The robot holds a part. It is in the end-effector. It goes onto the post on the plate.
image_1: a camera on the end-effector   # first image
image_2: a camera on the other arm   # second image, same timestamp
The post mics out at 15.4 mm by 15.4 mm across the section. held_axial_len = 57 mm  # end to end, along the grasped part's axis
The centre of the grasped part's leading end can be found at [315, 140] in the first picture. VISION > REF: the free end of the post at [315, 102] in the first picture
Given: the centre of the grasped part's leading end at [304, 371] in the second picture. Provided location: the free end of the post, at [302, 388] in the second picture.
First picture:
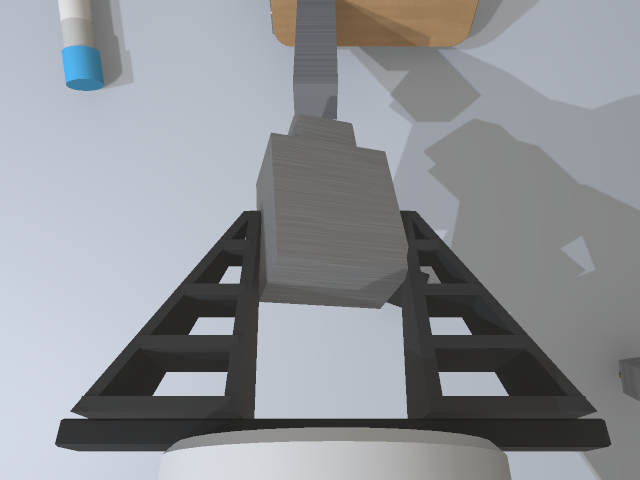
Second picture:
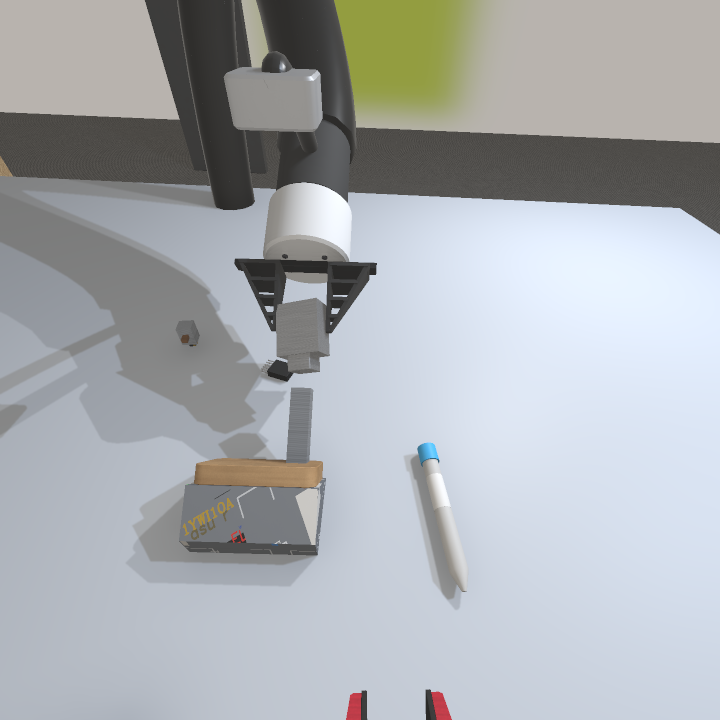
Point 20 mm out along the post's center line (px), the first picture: [315, 141]
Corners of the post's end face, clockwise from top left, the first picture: [292, 83], [338, 83], [336, 119], [294, 119]
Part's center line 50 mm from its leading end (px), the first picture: [331, 263]
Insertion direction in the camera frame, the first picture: [0.00, -0.82, 0.57]
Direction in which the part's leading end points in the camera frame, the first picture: [-0.09, -0.82, 0.57]
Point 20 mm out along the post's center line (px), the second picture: [303, 364]
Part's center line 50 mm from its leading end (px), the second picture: [302, 313]
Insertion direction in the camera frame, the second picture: [-0.03, 0.98, -0.17]
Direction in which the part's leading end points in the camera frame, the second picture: [0.07, 0.98, -0.17]
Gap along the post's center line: 14.7 mm
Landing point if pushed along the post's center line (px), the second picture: [303, 389]
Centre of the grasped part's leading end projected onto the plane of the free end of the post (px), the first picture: [315, 112]

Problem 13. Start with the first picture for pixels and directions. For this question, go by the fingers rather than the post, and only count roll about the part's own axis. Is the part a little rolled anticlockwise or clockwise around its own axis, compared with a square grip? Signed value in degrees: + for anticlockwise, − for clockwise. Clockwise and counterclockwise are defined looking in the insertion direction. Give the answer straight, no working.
-17

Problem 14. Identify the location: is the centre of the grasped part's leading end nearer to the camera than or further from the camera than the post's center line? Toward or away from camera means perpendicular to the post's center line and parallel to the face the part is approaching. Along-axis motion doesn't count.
Further

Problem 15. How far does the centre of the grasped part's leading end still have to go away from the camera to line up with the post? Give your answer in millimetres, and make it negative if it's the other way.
-4.3

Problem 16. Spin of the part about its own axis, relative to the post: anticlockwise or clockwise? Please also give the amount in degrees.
Clockwise, 17 deg

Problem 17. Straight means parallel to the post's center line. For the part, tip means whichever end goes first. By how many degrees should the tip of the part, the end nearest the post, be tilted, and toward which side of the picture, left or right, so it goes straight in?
5° to the right

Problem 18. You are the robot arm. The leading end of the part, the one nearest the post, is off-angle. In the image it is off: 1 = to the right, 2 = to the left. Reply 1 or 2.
2
